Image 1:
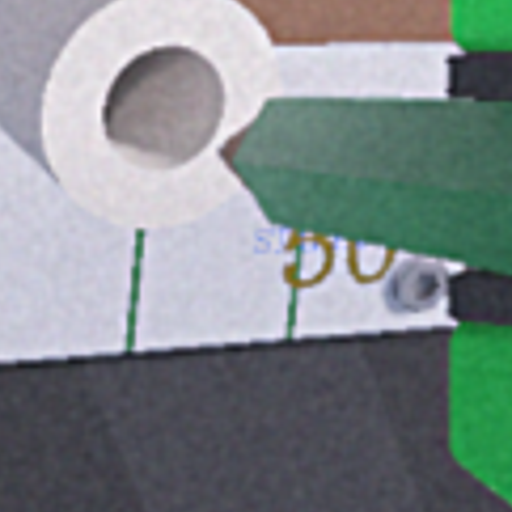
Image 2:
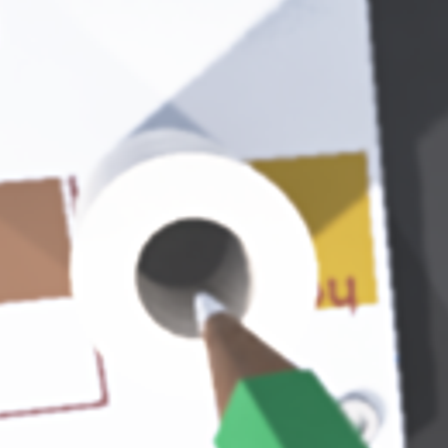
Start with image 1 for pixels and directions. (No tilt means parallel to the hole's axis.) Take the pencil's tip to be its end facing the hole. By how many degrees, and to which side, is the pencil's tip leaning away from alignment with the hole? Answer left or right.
6.2 degrees, right
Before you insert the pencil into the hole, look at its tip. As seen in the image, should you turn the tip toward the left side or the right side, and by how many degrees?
The left side, 6.2 degrees
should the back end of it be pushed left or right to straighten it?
right
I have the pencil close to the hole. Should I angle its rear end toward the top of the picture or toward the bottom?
Bottom
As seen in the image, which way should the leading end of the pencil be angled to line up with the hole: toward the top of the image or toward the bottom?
top
